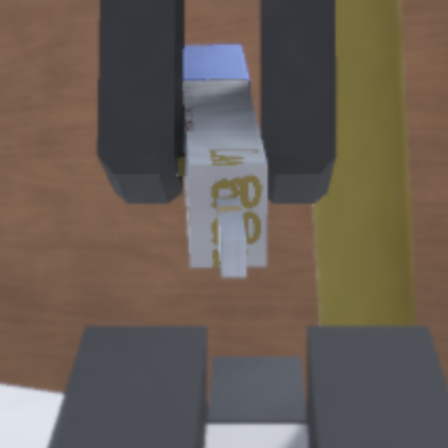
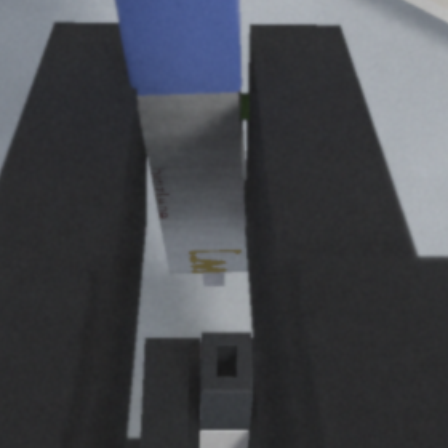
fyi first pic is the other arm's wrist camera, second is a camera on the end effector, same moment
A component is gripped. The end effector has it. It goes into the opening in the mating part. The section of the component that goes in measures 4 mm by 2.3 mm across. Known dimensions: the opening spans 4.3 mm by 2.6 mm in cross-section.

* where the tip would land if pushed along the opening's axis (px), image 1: [228, 372]
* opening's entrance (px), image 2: [226, 360]
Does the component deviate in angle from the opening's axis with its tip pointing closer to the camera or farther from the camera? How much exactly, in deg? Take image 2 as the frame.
5 degrees farther
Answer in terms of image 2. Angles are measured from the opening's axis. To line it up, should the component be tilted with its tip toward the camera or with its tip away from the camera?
Tilt it 5° with its tip toward the camera.
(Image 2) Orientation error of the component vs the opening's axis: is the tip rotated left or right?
right
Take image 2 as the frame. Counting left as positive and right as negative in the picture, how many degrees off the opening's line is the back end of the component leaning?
4°
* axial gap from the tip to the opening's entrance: 28.1 mm
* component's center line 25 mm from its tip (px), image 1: [222, 172]
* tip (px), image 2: [214, 270]
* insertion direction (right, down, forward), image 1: [0.00, 0.32, -0.95]
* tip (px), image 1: [234, 258]
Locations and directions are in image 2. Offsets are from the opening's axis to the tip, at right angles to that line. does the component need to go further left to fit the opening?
no
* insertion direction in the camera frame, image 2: [-0.02, 0.69, 0.72]
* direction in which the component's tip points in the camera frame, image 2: [0.04, 0.63, 0.78]
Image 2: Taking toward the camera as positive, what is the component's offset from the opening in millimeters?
2.8 mm
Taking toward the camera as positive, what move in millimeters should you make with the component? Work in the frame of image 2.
-2.8 mm
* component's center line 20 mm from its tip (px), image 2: [203, 179]
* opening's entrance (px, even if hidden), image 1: [256, 405]
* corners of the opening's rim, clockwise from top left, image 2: [216, 345], [236, 345], [236, 376], [216, 376]
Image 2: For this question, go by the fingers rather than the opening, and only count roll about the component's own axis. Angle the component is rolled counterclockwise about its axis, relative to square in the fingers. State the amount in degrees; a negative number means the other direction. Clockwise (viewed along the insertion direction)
0
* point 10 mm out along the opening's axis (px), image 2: [228, 324]
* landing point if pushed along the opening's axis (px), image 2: [210, 381]
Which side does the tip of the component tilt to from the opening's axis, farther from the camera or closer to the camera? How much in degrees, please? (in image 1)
4 degrees farther
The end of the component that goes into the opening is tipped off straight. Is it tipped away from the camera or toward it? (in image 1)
away
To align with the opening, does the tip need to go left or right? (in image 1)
right
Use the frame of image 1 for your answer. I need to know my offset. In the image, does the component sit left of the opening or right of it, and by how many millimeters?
Left of it, 2.2 mm
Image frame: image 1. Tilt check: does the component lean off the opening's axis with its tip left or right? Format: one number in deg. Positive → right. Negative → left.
4
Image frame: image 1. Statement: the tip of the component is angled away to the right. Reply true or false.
true
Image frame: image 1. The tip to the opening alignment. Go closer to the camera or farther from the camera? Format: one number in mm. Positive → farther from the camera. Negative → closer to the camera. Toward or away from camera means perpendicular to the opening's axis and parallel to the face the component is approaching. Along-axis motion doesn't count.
2.7
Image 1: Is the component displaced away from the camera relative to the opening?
No
